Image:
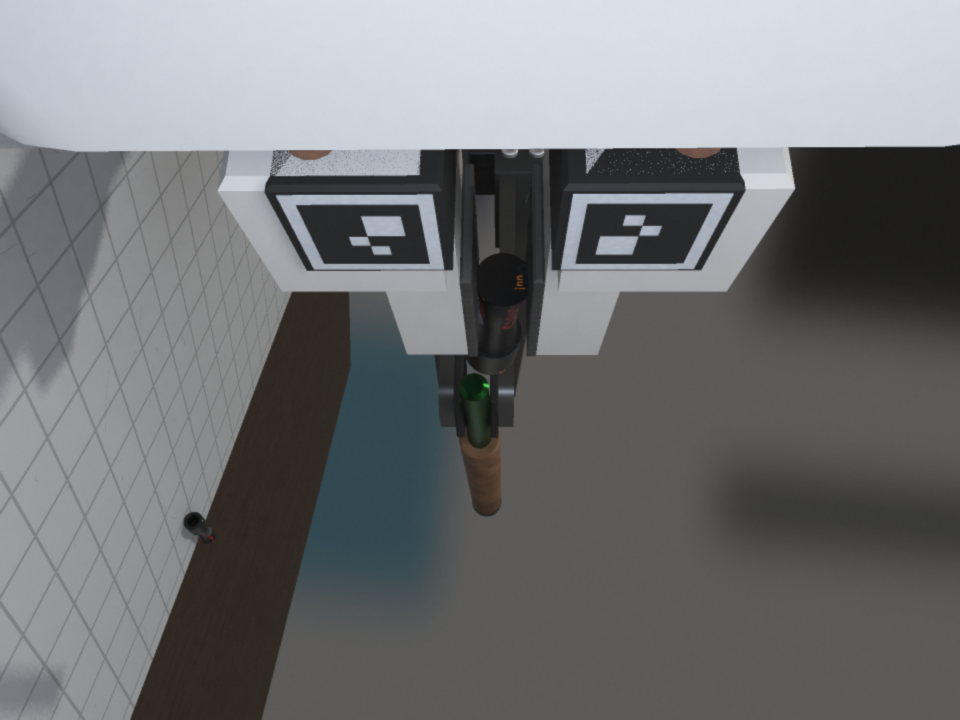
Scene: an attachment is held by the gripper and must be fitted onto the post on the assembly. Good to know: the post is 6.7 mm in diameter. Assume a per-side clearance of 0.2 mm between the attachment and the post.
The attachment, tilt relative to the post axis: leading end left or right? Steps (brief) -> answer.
Leading end at (490, 350)
30 mm back along its center line: (500, 295)
If it were straight, that would be at (487, 287)
The difference has a component of 12.2 px right
At about 5.78 px/mm, that's 12.2 / 5.78 = 2.1 mm
Its rear end leans asin(2.1 / 30) = 4° that way, so its leading end points left
Final answer: Left
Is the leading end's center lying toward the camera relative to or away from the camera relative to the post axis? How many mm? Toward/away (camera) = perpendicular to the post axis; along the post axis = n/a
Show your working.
Leading end at (490, 350), post at (473, 385)
Gap along the axis ≈ 8.9 mm
Pushed straight on, it lands at (490, 365)
Its miss has a component of 19.1 px away from the camera
Scale that way ≈ 4.23 px/mm
Offset = 19.1 / 4.23 = 4.5 mm
Final answer: 4.5 mm away
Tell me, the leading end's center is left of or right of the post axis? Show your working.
Leading end at (490, 350), post at (473, 385)
Gap along the axis ≈ 8.9 mm
Pushed straight on, it lands at (490, 365)
Its miss has a component of 18.4 px right
Scale that way ≈ 4.49 px/mm
Offset = 18.4 / 4.49 = 4.1 mm
Final answer: Right
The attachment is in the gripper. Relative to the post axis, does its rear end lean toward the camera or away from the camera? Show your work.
Leading end at (490, 350)
30 mm back along its center line: (500, 295)
If it were straight, that would be at (487, 287)
The difference has a component of 9.1 px toward the camera
At about 5.22 px/mm, that's 9.1 / 5.22 = 1.7 mm
Its rear end leans asin(1.7 / 30) = 3° that way, so its leading end points away from the camera
Final answer: Toward
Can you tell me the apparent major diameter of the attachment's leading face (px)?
52
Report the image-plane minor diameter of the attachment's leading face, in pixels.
49
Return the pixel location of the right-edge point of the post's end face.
(483, 384)
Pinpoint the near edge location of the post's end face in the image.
(474, 394)
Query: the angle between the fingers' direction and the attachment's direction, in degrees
5
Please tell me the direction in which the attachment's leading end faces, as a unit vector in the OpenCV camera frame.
[-0.05, 0.30, 0.95]
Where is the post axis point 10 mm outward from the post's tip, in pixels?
(472, 370)
